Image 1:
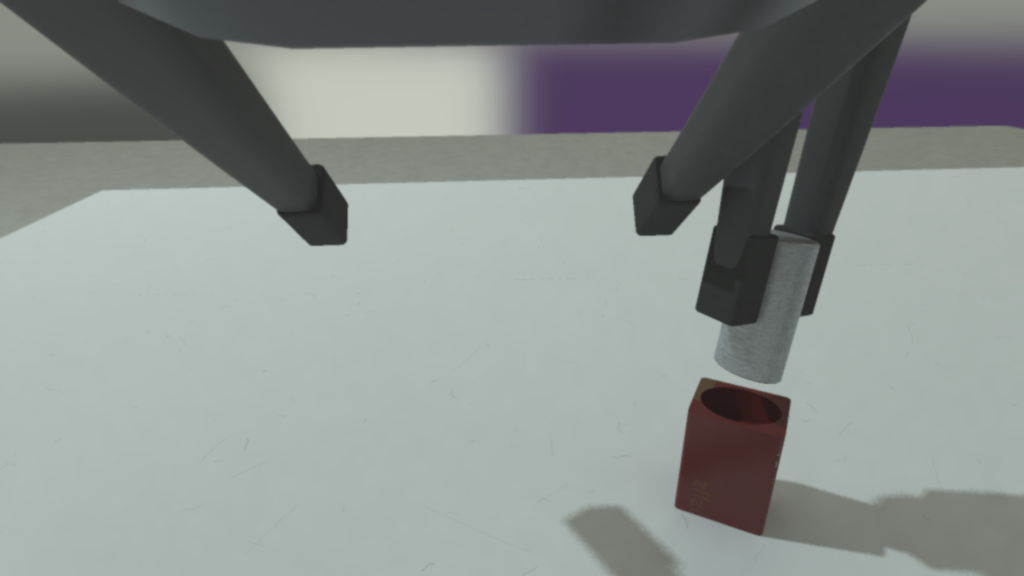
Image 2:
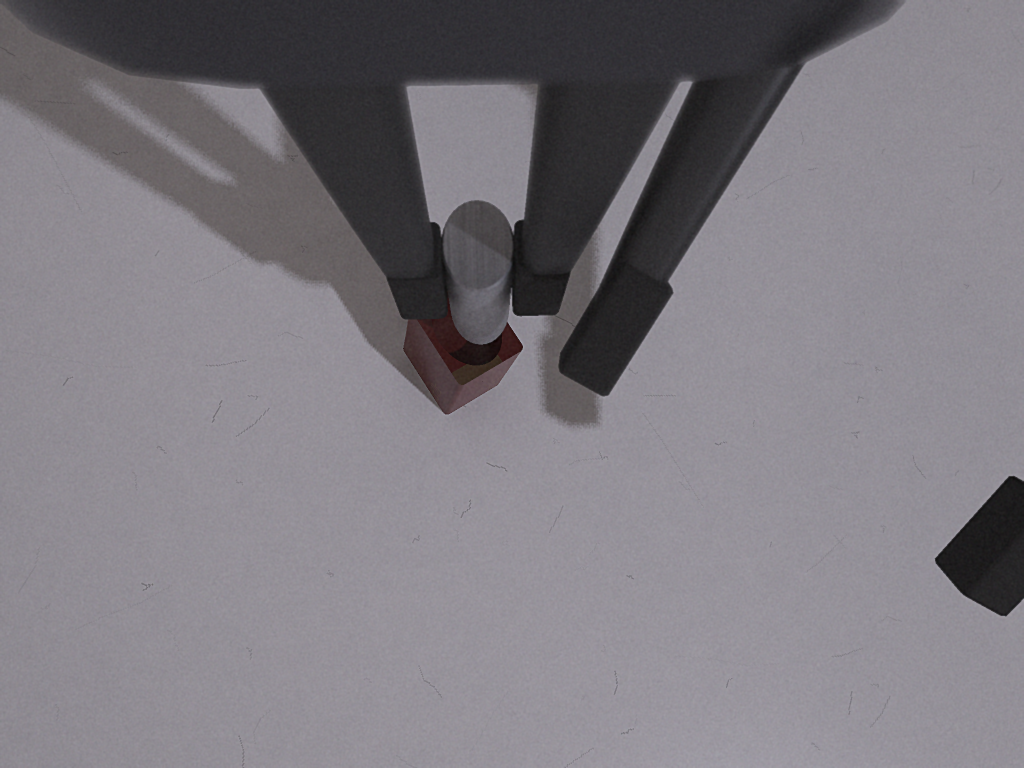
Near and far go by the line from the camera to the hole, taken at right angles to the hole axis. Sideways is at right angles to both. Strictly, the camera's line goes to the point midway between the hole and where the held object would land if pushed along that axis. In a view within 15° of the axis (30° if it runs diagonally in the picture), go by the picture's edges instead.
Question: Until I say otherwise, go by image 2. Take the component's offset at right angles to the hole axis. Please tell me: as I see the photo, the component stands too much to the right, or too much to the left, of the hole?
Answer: Too much to the right
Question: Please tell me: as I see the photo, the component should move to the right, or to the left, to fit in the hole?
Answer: To the left
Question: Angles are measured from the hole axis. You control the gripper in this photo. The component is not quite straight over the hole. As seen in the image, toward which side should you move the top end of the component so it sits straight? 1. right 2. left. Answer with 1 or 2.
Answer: 1
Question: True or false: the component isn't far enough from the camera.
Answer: False
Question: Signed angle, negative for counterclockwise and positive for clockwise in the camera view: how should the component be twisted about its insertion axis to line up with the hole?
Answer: -31°
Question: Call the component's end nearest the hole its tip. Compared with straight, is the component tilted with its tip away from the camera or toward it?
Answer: It's tilted with its tip away from the camera.
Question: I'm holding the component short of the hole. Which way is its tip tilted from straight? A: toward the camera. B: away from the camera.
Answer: B
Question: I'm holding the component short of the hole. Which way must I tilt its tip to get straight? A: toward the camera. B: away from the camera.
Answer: A
